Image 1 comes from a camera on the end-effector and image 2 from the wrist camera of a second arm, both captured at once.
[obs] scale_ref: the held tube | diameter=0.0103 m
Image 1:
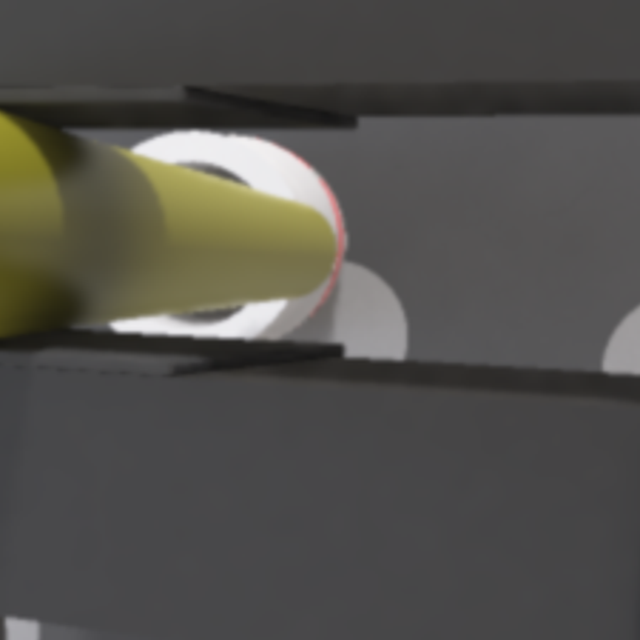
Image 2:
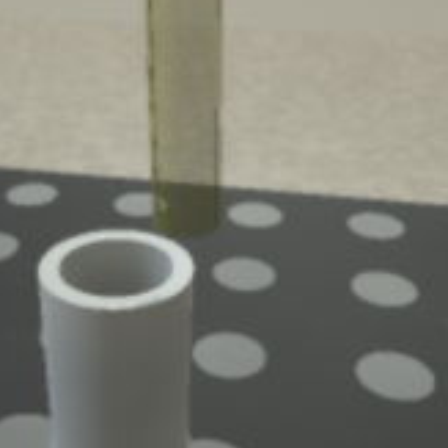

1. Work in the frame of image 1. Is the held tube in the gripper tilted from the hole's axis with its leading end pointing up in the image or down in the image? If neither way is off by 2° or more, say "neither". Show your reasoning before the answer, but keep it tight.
Leading end at (287, 250)
50 mm back along its center line: (222, 245)
If it were straight, that would be at (250, 253)
The difference has a component of 8.3 px up in the image
At about 12.19 px/mm, that's 8.3 / 12.19 = 0.7 mm
Its rear end leans asin(0.7 / 50) = 1° that way, so its leading end points down in the image
Answer: neither
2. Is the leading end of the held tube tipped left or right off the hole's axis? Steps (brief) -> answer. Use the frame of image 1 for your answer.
Leading end at (287, 250)
50 mm back along its center line: (222, 245)
If it were straight, that would be at (250, 253)
The difference has a component of 28.0 px left
At about 12.21 px/mm, that's 28.0 / 12.21 = 2.3 mm
Its rear end leans asin(2.3 / 50) = 3° that way, so its leading end points right
Answer: right
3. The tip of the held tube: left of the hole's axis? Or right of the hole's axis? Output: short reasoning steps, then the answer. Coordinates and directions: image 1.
Leading end at (287, 250), hole at (189, 245)
Gap along the axis ≈ 8.8 mm
Pushed straight in, it lands at (292, 249)
Its miss has a component of 103.2 px right
Scale that way ≈ 9.13 px/mm
Offset = 103.2 / 9.13 = 11.3 mm
Answer: right
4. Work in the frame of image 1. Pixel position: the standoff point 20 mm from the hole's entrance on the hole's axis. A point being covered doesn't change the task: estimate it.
(168, 245)
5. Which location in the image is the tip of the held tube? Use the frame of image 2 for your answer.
(187, 222)
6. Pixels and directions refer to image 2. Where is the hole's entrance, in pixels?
(116, 266)
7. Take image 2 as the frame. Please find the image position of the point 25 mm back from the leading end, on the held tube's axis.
(184, 56)
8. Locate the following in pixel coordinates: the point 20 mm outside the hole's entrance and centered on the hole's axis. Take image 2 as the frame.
(113, 148)
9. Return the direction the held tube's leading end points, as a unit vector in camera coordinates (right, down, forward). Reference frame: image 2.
[0.04, 0.87, 0.50]
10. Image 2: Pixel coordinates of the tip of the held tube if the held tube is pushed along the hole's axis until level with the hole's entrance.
(185, 272)
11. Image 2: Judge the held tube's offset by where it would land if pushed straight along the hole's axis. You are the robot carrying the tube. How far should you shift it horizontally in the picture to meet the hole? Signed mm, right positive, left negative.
-11.2 mm
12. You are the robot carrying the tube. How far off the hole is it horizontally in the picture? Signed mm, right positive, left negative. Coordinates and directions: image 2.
+11.2 mm
